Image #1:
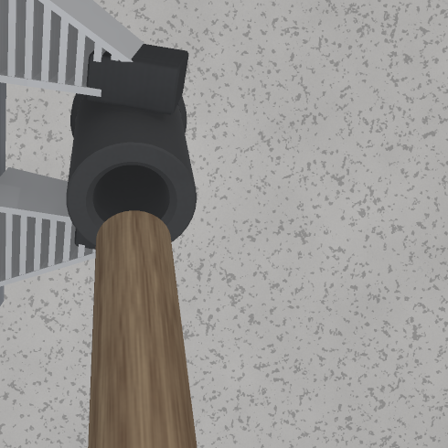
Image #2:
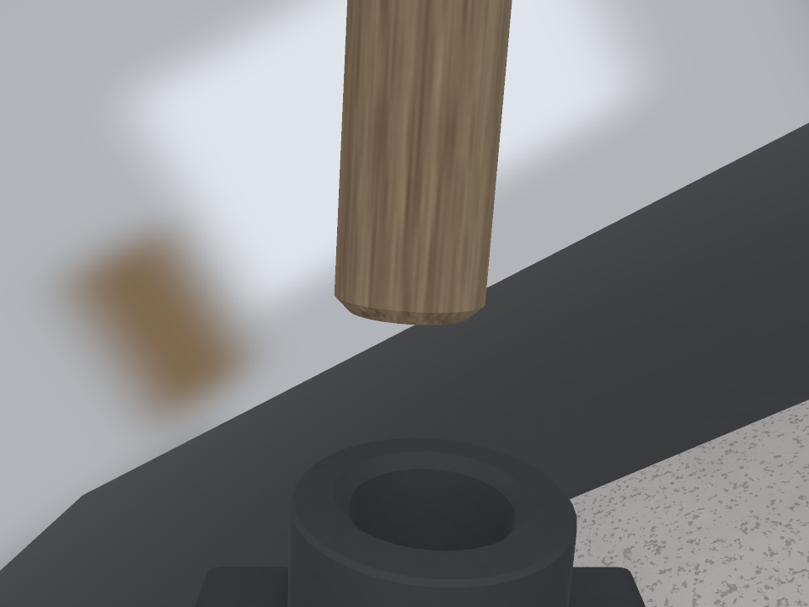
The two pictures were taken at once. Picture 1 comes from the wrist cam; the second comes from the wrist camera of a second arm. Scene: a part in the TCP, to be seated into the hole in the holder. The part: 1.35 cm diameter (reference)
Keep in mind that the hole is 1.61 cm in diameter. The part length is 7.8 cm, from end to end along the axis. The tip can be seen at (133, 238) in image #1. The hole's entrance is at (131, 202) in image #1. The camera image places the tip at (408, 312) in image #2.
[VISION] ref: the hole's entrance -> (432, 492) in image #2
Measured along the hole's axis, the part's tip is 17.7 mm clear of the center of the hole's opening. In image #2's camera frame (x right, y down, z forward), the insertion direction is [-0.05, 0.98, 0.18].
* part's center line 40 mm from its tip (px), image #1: (140, 413)
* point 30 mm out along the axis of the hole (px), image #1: (134, 294)
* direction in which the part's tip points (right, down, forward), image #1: [-0.02, -0.57, 0.82]
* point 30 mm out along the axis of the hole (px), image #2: (450, 175)
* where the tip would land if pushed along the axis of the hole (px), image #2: (400, 493)
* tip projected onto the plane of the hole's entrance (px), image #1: (131, 189)

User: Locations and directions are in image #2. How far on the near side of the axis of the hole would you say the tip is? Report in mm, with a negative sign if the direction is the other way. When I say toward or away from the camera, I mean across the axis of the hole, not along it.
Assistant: 0.5

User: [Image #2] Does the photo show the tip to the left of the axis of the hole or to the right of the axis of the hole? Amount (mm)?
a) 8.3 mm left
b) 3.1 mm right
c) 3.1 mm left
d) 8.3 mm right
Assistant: c

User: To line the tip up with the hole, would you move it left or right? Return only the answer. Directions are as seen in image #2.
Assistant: right

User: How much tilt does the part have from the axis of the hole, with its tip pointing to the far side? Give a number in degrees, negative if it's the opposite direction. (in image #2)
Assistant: 0
